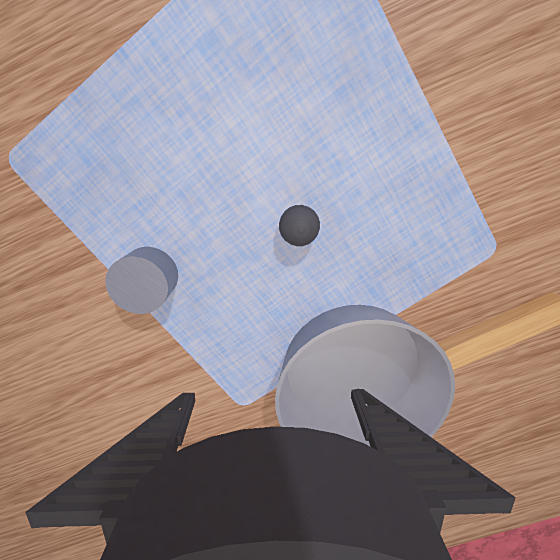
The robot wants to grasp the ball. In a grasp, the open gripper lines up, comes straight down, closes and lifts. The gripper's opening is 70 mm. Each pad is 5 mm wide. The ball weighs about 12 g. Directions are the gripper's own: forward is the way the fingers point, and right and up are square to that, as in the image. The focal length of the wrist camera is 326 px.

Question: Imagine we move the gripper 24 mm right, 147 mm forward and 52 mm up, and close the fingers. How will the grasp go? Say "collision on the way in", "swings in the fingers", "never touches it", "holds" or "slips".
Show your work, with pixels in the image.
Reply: Open fingertips: [257, 222] and [342, 222]
Their height above the table: 15 mm
Way in: clear.
The fingers overlap it by 18 mm from their tips.
Width at the pads: 32 mm
Once gripped, the pads press on it head-on.
Weight: about 12 g
Center of mass: [299, 225], 2 mm horizontally from the middle of where it's gripped
The pads can hold that.
Answer: holds

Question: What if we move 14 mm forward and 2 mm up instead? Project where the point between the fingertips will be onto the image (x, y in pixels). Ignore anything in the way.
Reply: [273, 371]

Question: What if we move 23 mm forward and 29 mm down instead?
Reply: [273, 409]

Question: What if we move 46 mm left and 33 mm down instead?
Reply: [178, 452]

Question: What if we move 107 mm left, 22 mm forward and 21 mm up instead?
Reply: [51, 333]
